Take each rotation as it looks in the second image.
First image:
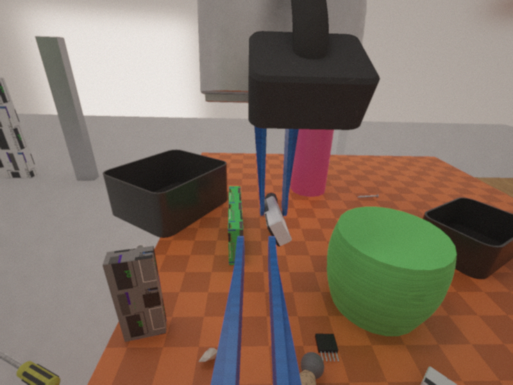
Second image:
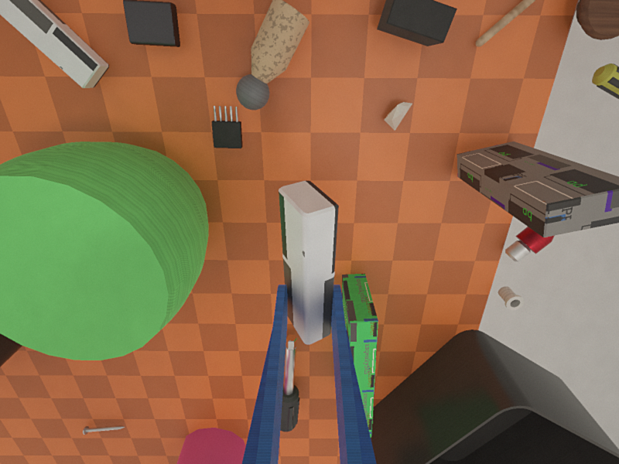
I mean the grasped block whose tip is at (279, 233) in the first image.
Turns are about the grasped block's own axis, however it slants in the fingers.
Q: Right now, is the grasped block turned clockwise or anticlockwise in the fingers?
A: anticlockwise
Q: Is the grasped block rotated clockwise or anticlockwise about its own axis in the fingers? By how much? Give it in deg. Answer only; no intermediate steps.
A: 29° anticlockwise
